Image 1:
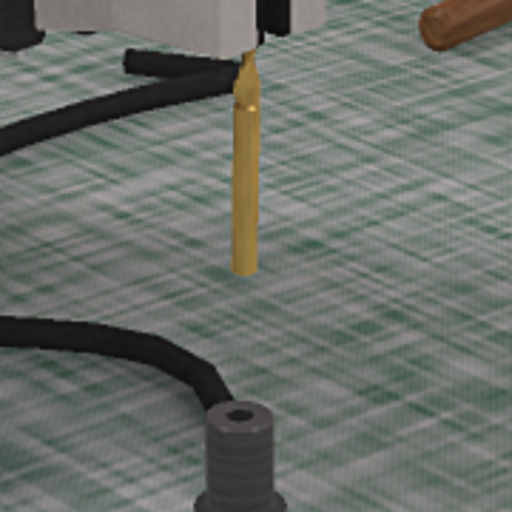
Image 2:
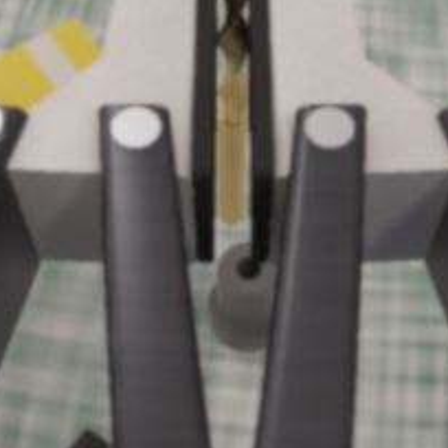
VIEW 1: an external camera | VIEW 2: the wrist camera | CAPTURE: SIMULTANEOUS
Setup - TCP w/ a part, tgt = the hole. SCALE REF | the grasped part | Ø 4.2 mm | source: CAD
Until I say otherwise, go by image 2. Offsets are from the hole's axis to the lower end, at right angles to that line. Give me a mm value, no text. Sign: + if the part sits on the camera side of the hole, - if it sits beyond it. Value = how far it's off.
1.7
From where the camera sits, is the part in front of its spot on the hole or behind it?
in front
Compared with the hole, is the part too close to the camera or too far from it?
Too close
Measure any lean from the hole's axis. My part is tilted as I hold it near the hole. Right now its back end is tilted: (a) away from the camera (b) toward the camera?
a
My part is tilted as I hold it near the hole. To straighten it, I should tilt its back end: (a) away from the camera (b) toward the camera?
b
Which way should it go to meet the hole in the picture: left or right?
Right
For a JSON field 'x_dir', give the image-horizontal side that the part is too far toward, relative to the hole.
left
